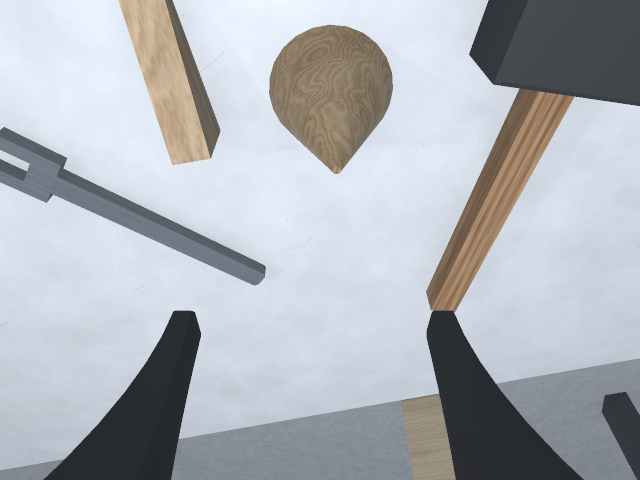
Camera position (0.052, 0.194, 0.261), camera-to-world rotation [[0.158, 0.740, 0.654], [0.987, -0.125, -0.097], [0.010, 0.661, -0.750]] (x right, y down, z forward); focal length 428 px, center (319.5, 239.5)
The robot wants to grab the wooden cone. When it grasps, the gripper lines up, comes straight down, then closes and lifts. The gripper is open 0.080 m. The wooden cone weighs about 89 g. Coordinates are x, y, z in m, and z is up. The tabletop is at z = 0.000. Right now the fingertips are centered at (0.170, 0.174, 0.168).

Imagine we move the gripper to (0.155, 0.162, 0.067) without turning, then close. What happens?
It's held firmly, and lifts cleanly.

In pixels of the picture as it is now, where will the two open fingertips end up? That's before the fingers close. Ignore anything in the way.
(206, 143) and (365, 144)

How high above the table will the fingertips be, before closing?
0.067 m
